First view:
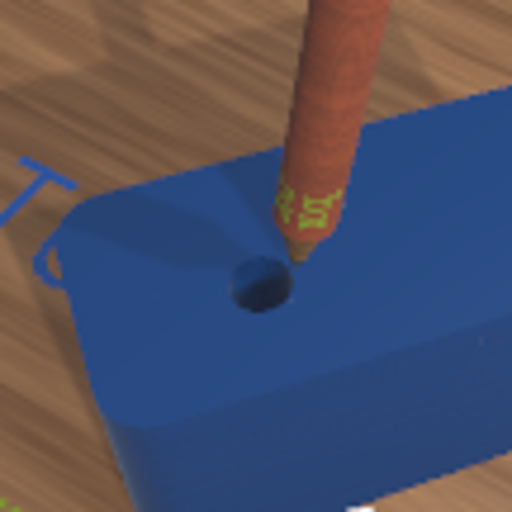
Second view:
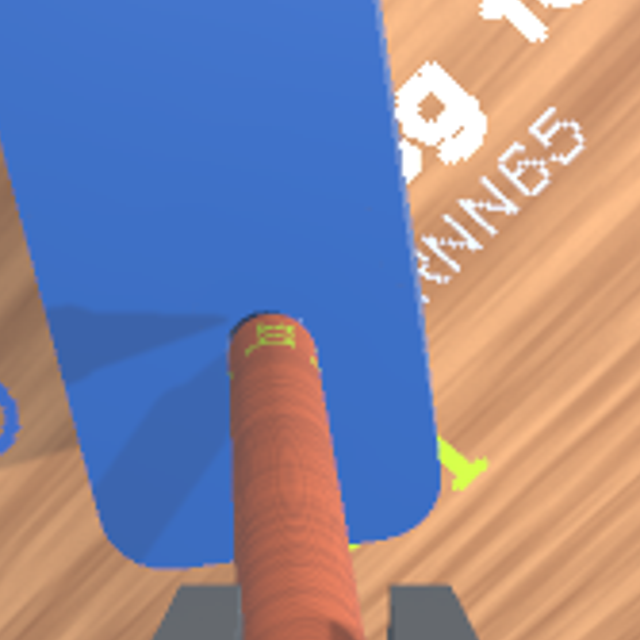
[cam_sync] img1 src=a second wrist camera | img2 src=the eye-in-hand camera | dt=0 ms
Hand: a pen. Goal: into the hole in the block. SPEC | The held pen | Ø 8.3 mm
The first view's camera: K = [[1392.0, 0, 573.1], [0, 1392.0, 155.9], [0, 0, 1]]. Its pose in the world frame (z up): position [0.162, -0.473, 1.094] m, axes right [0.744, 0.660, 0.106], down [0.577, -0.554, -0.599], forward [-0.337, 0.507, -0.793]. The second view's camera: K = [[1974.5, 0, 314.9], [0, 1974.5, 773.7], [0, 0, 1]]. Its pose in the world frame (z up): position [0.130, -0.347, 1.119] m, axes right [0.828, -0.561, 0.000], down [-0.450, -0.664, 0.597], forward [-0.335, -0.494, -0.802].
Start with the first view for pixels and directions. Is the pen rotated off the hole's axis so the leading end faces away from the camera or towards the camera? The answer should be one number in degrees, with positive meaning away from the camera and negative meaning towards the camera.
+3
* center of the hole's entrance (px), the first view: (260, 284)
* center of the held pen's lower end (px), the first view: (295, 266)
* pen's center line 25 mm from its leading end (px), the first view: (317, 158)
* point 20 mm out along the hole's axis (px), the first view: (248, 198)
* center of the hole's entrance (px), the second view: (267, 351)
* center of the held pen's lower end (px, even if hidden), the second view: (268, 321)
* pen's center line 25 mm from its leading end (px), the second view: (276, 396)
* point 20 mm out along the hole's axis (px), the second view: (263, 441)
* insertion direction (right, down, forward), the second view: [0.00, -0.60, 0.80]
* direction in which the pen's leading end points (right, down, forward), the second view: [-0.05, -0.47, 0.88]
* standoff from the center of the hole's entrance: 3.6 mm
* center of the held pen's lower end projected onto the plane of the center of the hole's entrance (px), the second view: (269, 307)
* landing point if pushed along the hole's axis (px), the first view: (296, 280)

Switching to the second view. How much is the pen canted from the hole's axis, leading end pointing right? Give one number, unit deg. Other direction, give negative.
-2

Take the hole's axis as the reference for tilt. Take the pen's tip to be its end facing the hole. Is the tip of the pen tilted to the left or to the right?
The tip is tilted to the left.
